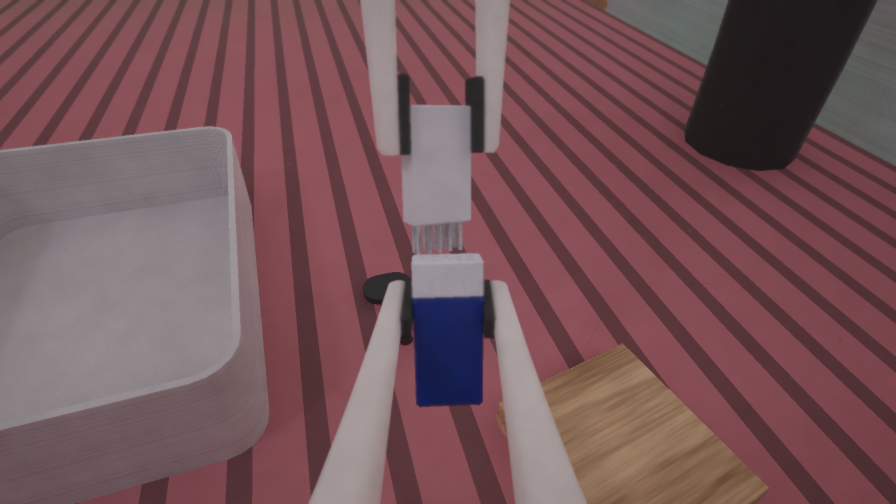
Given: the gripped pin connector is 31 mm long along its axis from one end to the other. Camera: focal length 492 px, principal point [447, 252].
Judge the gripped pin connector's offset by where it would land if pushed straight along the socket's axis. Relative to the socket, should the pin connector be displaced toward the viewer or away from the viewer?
Toward the viewer

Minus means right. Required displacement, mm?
-2 mm
